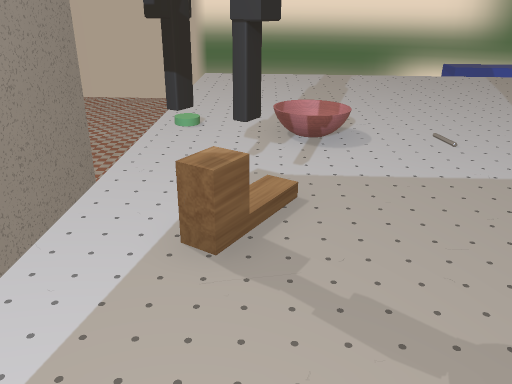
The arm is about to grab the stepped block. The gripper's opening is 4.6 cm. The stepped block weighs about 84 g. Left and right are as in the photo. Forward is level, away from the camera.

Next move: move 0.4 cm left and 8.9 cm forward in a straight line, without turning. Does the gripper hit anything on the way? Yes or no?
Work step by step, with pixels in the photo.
Path of the gripper's tip: [212, 112] to [217, 90]
Height above the table: 9.8 cm to 9.8 cm
Nothing is in the way.
Answer: No
